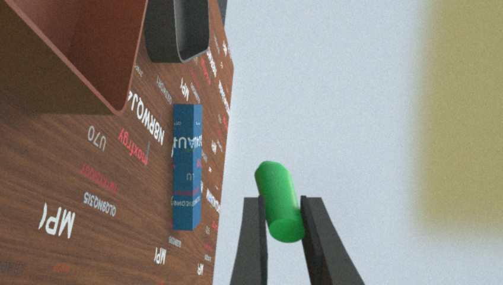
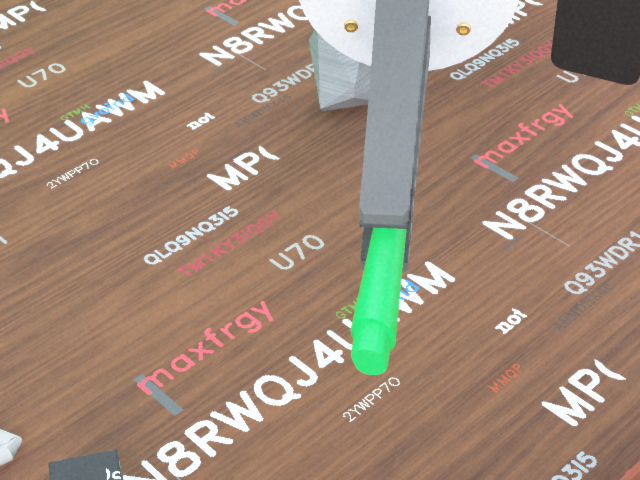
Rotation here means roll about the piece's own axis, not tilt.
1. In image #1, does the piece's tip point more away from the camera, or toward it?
Away
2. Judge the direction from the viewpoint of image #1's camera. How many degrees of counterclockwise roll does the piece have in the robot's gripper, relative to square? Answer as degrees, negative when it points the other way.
-14
